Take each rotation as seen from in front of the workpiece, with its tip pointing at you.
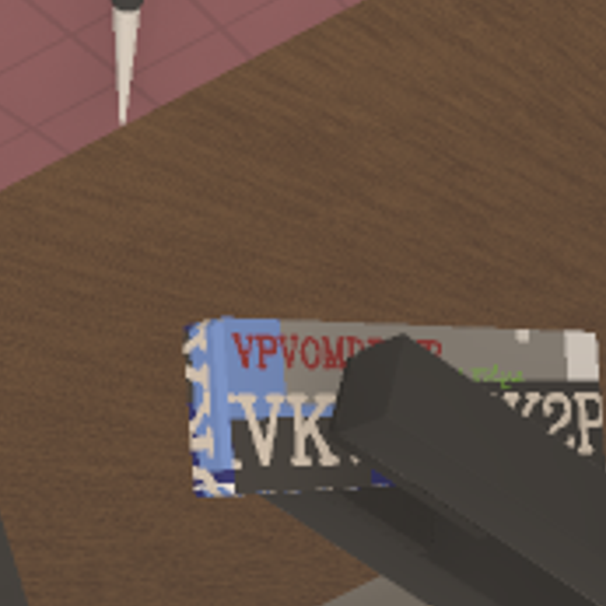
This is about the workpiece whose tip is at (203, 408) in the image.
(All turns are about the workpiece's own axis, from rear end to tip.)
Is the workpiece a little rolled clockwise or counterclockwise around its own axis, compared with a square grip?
Clockwise
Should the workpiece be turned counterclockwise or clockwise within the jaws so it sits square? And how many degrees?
8.6° counterclockwise
